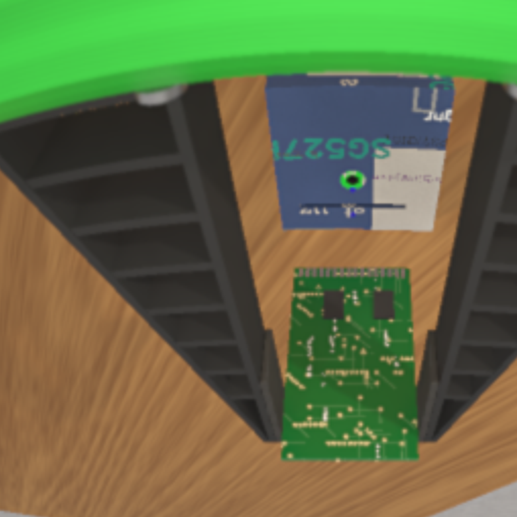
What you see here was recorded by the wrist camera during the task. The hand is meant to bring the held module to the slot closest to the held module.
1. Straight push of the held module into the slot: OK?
Yes. It's lined up and straight, so push it straight in.
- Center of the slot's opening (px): x=352, y=205
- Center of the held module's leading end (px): x=352, y=268
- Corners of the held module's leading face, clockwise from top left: x=294, y=267, x=409, y=267, x=409, y=271, x=294, y=270
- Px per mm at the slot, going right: 3.1
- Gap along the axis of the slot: 28.4 mm
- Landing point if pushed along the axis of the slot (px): x=352, y=205
